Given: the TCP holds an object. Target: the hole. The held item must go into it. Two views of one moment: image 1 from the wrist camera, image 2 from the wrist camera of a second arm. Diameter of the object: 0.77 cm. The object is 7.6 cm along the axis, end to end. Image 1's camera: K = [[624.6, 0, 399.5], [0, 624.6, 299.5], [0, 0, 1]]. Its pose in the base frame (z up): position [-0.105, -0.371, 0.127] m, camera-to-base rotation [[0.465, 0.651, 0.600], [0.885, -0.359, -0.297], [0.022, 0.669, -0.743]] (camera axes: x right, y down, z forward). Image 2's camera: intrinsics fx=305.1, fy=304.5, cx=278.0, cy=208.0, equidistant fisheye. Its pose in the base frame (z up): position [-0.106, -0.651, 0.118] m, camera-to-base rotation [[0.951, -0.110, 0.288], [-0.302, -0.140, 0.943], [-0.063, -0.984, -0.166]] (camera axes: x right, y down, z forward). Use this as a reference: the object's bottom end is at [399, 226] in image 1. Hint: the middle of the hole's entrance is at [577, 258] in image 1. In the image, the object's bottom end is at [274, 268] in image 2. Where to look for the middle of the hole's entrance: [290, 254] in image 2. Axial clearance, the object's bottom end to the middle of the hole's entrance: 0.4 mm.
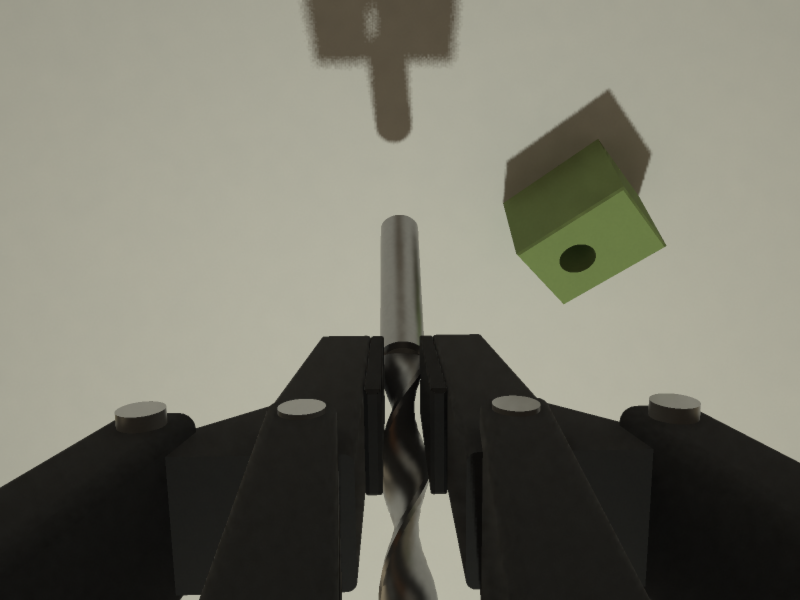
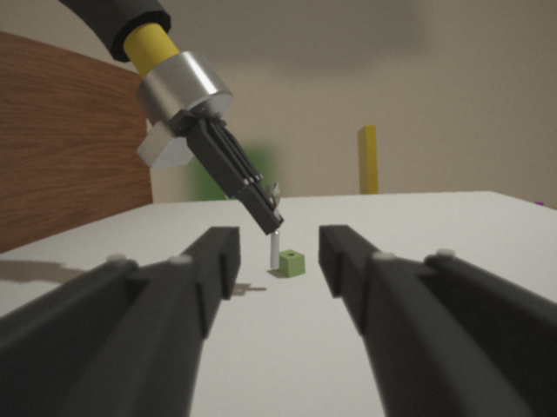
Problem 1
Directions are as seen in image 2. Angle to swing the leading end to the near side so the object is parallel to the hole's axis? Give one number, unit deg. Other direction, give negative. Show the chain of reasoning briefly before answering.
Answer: If it were straight, the object would be seen about 69° from end-on
It's seen about 68° from end-on
Its rear end leans 69 - 68 = 1° to the near side, so its leading end points to the far side
Answer: 1

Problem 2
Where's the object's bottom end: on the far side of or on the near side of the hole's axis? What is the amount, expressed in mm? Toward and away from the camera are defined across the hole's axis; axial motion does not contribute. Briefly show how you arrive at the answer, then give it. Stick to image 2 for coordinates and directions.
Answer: Image 2: leading end at [274, 268], hole at [290, 254]
Image 1: leading end at [399, 226], hole at [577, 258]
Let g be the gap along the axis, d the offset away from image 2's camera, and s the offset to the right in image 2
s ≈ -16.4 mm
In image 2 it looks -11.3 mm out along the axis: 0.95 g + 0.32 d + 0.01 s = -11.3
In image 1 it looks -31.0 mm across the axis (right is positive): 0.96 d - 0.27 s = -31.0
Solving: g = 0.7 mm, d = -36.9 mm
Answer: Near side, 36.9 mm

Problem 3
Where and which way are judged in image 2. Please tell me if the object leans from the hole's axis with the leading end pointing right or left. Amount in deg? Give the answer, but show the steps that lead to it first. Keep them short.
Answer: Leading end at [274, 268]
50 mm back along its center line: [275, 213]
If it were straight, that would be at [270, 213]
The difference has a component of 5.1 px right
At about 1.17 px/mm, that's 5.1 / 1.17 = 4.4 mm
Its rear end leans asin(4.4 / 50) = 5° that way, so its leading end points left
Answer: Left, 5 deg
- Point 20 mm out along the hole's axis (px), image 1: [601, 322]
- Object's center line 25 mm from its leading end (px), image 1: [401, 317]
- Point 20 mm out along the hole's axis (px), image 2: [289, 235]
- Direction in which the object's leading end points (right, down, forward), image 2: [-0.02, 0.98, 0.19]
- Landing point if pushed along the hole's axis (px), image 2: [274, 268]
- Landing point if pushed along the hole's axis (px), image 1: [399, 225]
